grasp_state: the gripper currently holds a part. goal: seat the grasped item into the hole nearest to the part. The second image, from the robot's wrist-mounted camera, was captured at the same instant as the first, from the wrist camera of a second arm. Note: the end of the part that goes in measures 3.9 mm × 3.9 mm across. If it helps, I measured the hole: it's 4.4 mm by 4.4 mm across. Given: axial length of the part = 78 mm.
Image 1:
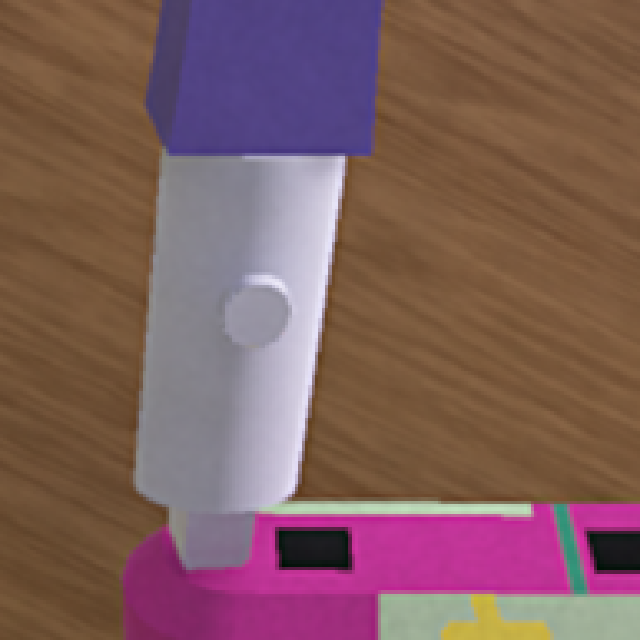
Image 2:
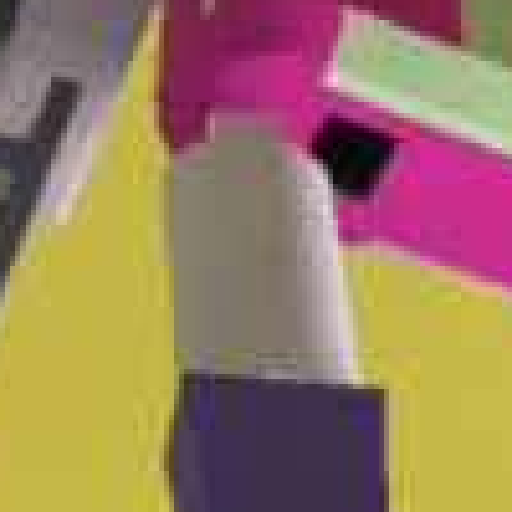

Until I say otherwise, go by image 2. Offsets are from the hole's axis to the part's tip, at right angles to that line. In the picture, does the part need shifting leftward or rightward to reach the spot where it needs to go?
It needs shifting rightward.
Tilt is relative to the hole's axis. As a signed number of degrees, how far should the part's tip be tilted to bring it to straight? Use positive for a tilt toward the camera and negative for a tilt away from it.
-2°
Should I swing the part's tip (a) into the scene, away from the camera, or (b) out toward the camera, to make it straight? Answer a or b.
a
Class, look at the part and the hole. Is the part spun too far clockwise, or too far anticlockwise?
anticlockwise
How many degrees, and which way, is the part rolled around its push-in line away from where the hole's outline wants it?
13° counterclockwise.
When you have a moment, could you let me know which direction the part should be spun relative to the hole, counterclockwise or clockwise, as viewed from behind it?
Clockwise
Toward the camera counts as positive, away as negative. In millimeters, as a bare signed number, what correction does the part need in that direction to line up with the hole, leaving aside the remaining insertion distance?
-1.6
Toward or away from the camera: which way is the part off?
Toward the camera
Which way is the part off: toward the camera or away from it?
Toward the camera, 1.6 mm.
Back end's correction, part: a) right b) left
b
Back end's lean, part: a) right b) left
a
